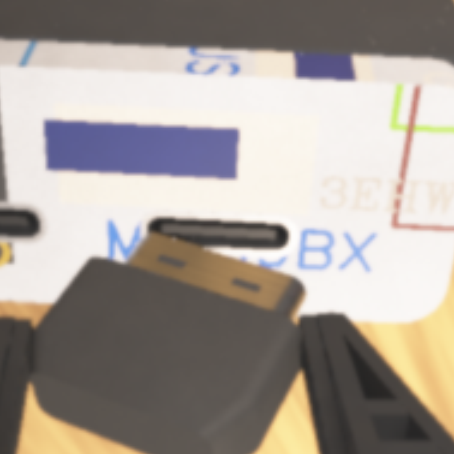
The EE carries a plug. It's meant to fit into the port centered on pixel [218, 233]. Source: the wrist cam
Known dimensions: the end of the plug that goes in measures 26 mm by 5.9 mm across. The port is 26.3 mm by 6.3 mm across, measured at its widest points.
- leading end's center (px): (222, 266)
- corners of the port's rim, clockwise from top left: (146, 215), (292, 222), (288, 252), (146, 244)
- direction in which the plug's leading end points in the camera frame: [0.45, -0.67, 0.59]
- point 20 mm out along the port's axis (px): (214, 298)
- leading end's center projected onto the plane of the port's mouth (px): (229, 150)
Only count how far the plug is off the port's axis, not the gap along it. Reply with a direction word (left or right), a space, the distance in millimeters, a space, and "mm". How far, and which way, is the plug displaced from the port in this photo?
right 1 mm
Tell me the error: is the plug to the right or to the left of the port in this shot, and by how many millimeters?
To the right, 1 millimeter
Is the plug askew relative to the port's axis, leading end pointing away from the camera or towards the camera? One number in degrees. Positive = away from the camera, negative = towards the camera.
-13.1
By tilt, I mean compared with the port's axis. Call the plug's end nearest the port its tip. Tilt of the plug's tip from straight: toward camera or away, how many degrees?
Toward, 13.1°
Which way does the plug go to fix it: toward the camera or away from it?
Away from the camera, 17 mm.
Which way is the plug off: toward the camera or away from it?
Toward the camera, 17 mm.
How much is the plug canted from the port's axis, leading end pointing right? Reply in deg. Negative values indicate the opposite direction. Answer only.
22.5
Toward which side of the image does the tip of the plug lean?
Right
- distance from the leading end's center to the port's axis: 17 mm
